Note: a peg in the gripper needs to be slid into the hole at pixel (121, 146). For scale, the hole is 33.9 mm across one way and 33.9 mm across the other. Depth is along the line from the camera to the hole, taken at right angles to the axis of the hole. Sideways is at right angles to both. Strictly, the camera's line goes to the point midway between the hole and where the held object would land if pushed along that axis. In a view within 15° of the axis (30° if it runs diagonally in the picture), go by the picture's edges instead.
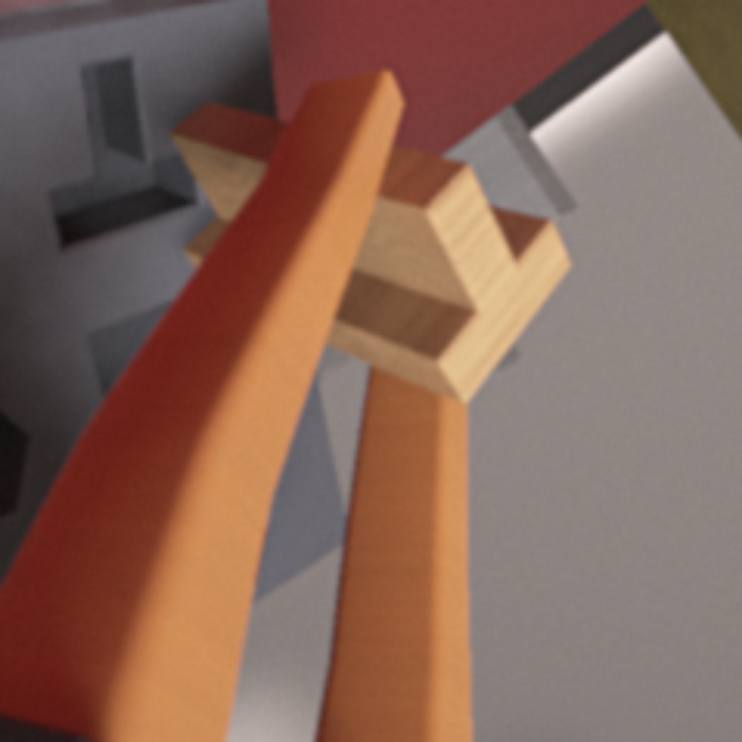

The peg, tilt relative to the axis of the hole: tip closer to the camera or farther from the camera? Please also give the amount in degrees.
farther, 1°
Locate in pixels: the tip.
(222, 179)
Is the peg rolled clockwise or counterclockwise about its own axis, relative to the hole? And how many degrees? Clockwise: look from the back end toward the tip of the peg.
counterclockwise, 24°
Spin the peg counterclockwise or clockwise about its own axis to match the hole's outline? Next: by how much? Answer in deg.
clockwise, 24°
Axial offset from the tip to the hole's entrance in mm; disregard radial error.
2.7 mm
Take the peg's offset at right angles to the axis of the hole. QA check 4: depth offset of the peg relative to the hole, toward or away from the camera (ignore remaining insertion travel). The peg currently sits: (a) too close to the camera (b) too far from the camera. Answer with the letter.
b
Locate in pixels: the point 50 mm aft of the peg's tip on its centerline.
(376, 231)
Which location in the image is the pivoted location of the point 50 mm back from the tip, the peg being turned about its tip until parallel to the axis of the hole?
(381, 233)
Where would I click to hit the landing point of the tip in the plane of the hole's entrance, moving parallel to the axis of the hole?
(215, 176)
